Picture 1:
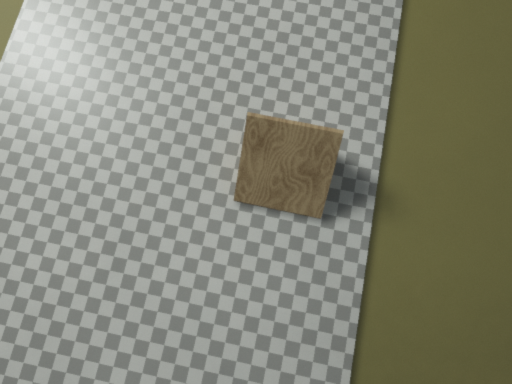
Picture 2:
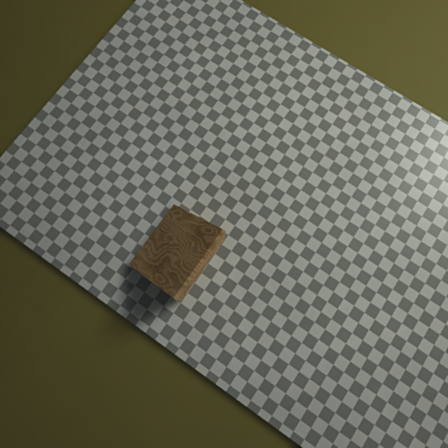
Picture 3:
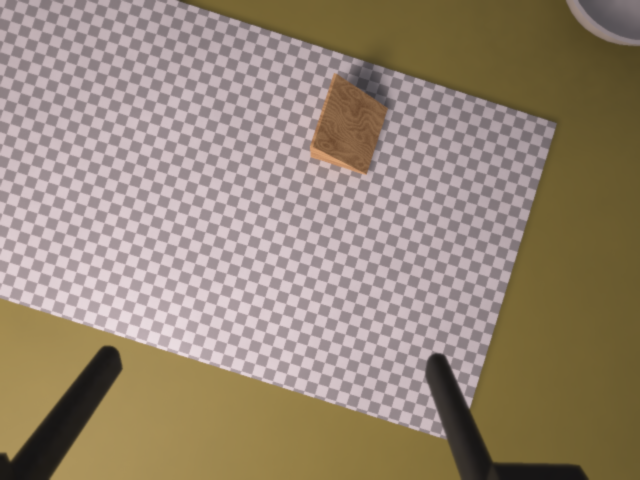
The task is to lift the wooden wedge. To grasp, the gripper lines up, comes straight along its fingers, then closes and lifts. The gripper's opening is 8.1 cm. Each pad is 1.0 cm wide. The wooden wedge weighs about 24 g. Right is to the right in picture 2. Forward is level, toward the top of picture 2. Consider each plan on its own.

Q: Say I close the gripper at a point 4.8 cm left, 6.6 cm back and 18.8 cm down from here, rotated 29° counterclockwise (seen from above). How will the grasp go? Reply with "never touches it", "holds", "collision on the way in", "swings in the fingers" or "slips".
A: collision on the way in

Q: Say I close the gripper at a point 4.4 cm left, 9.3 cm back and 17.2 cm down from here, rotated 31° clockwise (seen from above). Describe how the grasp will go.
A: It slips out of the fingers as they lift.

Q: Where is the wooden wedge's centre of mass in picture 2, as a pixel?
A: (183, 255)

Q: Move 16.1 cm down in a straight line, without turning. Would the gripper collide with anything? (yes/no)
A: no

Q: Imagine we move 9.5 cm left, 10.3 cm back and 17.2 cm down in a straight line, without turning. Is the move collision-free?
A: No.
